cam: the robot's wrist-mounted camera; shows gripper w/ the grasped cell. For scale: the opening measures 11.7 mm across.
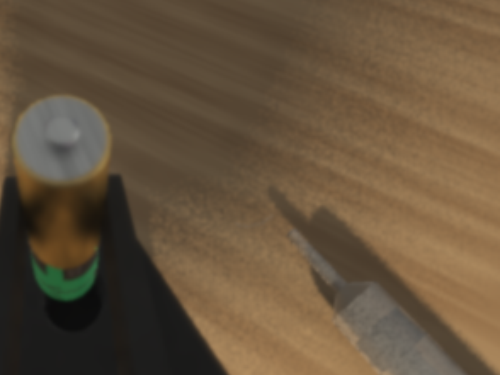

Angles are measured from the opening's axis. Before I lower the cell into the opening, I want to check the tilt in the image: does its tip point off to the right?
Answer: No

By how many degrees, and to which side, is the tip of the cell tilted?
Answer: 3.3° to the left

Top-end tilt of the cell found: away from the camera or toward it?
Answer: The top end is tilted 3.2° toward the camera.
